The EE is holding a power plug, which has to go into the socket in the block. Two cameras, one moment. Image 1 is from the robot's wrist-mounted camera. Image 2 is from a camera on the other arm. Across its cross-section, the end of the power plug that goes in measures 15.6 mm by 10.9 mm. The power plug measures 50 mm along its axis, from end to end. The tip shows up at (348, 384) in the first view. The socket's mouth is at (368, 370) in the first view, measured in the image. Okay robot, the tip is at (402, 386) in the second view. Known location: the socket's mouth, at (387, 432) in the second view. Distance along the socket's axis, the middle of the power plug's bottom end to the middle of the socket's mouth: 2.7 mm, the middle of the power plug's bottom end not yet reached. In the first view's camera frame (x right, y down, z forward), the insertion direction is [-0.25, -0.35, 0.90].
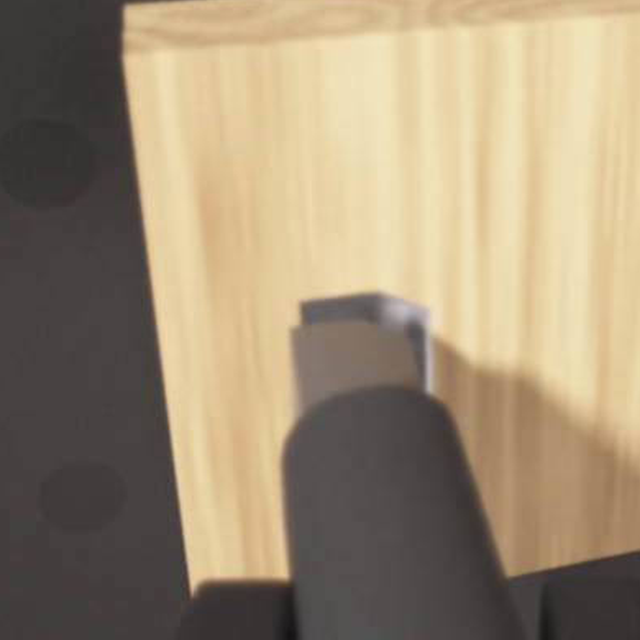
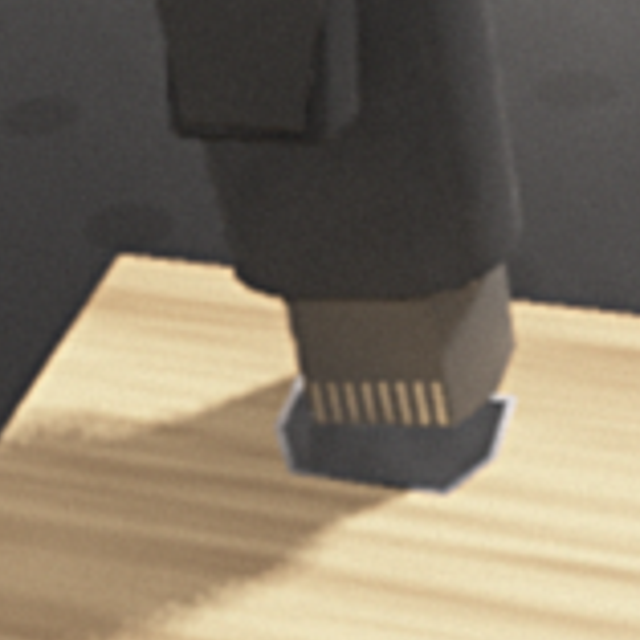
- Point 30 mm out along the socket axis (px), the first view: (453, 590)
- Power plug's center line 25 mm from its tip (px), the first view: (397, 610)
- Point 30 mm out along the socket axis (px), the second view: (375, 81)
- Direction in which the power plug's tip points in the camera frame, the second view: [0.20, 0.84, 0.51]
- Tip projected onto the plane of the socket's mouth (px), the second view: (403, 414)
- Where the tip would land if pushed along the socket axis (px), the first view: (343, 369)
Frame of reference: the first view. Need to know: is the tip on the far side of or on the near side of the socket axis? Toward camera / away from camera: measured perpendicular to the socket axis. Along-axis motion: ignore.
Near side
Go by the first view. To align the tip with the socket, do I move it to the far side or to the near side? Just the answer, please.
Far side
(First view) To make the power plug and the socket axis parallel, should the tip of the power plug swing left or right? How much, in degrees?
Left, 4.9°
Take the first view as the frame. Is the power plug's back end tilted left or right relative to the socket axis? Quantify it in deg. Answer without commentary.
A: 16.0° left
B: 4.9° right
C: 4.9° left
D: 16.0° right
C
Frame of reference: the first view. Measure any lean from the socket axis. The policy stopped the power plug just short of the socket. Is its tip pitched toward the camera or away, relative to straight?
Its tip is pitched toward the camera.
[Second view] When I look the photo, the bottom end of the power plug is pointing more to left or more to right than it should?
right
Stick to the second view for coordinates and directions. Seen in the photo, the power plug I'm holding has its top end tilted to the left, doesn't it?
Yes
